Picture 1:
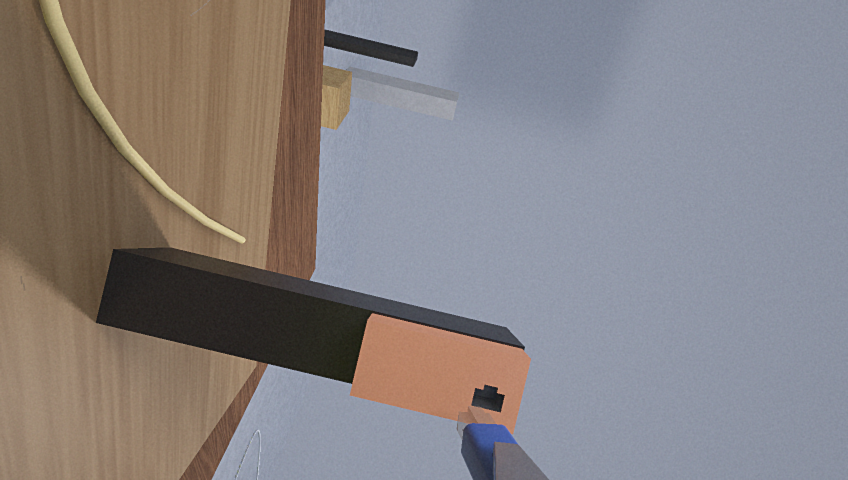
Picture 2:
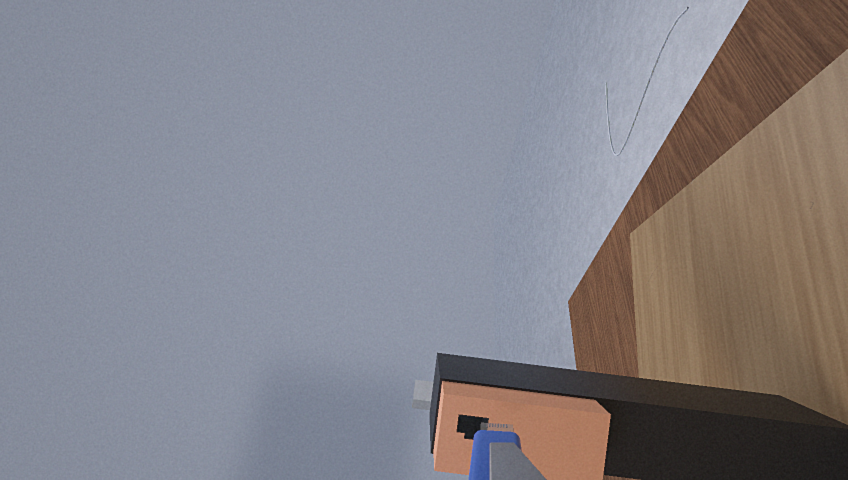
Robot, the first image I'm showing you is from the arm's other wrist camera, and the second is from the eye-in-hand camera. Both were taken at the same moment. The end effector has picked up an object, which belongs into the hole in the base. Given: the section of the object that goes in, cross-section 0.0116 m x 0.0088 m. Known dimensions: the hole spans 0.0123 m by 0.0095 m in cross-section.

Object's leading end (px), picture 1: (472, 420)
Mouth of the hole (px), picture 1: (488, 400)
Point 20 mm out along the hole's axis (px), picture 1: (495, 419)
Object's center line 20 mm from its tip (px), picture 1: (488, 448)
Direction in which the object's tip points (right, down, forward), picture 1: [-0.15, -0.06, 0.99]
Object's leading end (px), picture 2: (496, 432)
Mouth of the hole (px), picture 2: (472, 425)
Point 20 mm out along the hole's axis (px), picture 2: (478, 447)
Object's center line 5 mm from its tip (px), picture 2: (496, 437)
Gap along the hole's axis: 15 mm
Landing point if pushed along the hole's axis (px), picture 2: (491, 416)
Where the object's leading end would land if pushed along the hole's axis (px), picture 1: (468, 406)
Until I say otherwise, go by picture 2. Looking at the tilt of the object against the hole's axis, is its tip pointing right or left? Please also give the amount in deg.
Right, 8°
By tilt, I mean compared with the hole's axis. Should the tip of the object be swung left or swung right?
It should be swung left.
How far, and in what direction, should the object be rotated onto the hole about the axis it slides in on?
7 degrees clockwise
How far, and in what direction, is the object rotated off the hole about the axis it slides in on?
7 degrees counterclockwise
